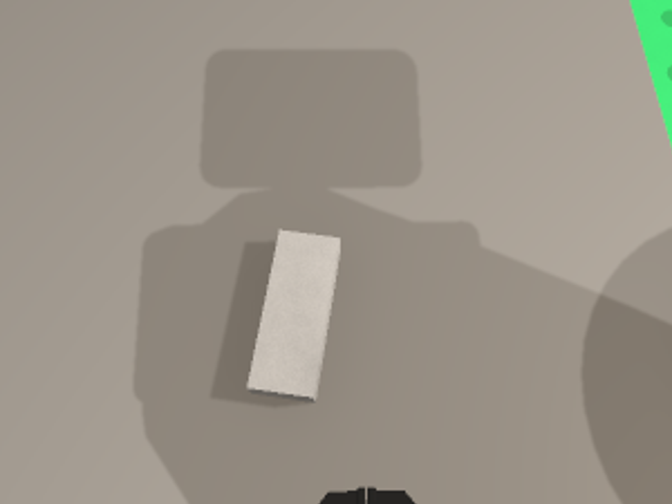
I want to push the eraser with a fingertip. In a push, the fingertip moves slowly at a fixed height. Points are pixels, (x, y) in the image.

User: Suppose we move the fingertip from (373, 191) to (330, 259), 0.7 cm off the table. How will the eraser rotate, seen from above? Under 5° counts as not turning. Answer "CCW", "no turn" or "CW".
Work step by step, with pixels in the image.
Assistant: In the image, it goes mostly down.
The center of mass is at (296, 313).
The push's line passes through the center of mass.
Pushing down, through the center of mass, slides it with almost no turn.
Answer: no turn
